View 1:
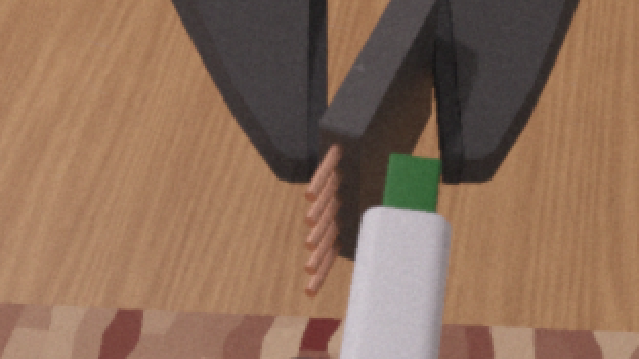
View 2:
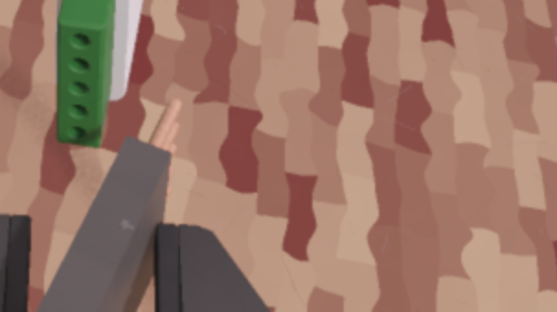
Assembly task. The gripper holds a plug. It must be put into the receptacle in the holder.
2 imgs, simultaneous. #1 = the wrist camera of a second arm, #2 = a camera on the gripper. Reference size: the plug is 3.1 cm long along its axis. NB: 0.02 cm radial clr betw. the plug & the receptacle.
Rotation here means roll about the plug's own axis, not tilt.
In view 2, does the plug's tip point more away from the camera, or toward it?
away

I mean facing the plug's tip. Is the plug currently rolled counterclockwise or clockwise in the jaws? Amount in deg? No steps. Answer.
0°
